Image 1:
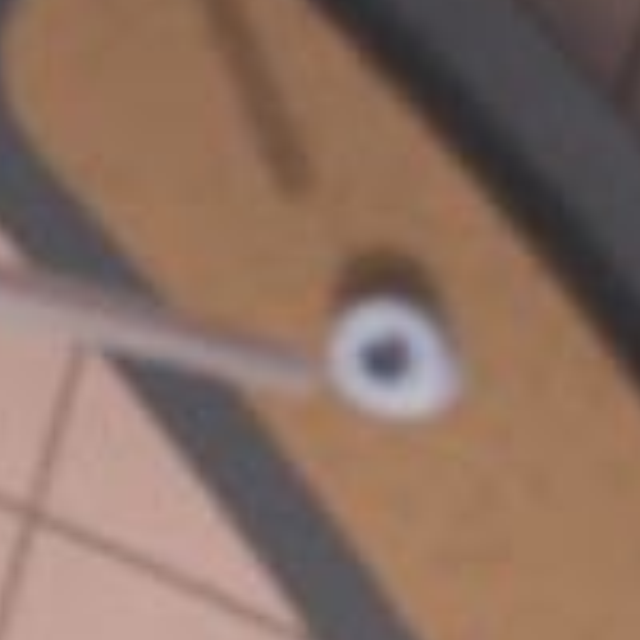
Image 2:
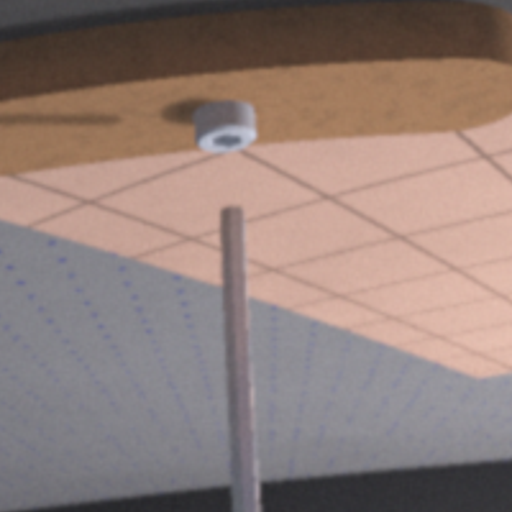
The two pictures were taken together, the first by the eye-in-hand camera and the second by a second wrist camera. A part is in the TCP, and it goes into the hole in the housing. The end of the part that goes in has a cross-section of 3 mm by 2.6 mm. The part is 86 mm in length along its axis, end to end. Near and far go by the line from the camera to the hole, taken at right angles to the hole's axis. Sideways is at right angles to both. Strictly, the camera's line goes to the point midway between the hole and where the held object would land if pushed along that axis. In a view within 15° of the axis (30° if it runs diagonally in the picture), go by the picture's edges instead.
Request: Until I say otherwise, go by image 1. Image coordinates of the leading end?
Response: (297, 372)
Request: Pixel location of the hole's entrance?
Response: (383, 354)
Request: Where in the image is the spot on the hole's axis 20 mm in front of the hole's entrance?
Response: (228, 322)
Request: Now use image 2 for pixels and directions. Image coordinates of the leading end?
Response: (232, 209)
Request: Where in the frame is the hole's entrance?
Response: (225, 141)
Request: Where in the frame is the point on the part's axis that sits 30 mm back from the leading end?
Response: (243, 465)
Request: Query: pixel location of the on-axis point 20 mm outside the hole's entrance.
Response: (239, 306)
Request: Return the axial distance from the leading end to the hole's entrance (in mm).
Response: 7.5 mm
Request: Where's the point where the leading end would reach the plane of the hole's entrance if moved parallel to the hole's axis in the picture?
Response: (227, 150)
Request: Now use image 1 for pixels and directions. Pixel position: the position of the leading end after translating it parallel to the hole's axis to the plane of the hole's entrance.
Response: (350, 380)
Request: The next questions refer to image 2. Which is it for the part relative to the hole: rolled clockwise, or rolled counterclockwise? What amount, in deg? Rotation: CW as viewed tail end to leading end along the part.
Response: Unclear from this view: probably between 0° and 32° counterclockwise. A closer look or another angle would help.
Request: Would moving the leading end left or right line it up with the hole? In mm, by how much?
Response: Left, 0.1 mm
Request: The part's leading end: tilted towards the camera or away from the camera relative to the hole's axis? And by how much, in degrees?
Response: Away, 3°
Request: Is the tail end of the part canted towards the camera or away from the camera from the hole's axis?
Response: Towards
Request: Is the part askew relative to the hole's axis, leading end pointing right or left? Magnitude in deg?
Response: Right, 2°
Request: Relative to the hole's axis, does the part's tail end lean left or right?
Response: Left
